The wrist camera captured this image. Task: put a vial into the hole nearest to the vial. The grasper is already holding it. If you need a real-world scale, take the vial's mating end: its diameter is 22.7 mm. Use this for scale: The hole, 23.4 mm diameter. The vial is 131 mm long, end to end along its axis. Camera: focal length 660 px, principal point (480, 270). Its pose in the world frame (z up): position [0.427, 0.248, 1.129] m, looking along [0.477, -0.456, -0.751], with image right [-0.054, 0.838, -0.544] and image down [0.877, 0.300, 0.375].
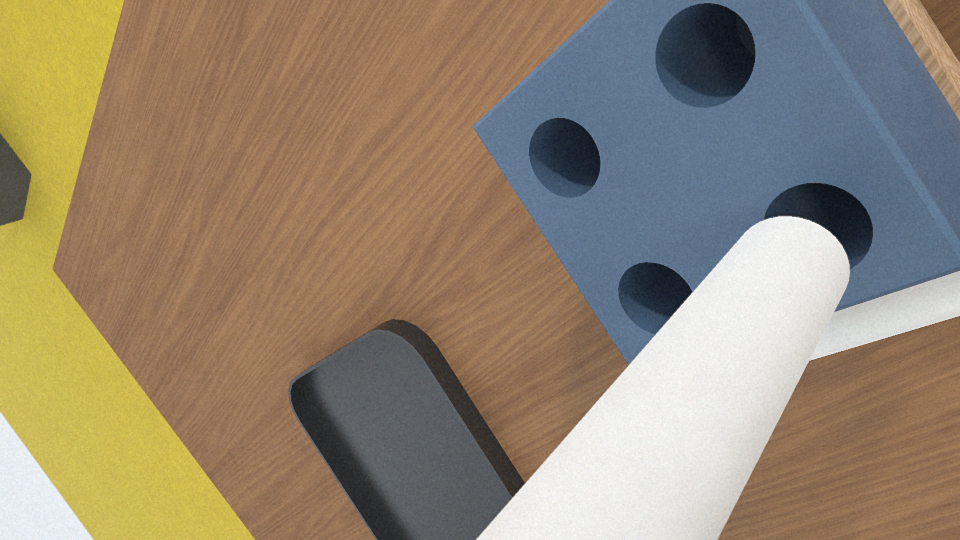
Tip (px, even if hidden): (790, 264)
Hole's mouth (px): (815, 230)
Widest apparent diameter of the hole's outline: 111 px
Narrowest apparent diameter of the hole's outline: 93 px
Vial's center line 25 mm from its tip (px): (753, 319)
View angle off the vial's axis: 28°
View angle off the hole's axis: 25°
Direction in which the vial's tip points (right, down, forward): [0.60, -0.41, 0.69]
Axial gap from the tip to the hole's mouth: 19.7 mm
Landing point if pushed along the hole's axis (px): (814, 230)
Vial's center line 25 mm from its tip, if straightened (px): (753, 319)

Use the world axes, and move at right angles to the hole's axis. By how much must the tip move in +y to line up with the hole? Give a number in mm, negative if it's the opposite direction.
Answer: 0.3

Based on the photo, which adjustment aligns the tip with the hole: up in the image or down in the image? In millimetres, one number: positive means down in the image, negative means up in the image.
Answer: 0.0

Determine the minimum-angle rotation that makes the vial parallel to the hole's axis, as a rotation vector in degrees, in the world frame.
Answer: [0, 0, 0]

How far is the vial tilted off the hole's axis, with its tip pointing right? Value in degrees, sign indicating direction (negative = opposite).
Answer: 0

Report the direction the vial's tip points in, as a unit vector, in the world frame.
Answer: [-0.06, 0.07, -1.00]
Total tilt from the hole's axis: 0°
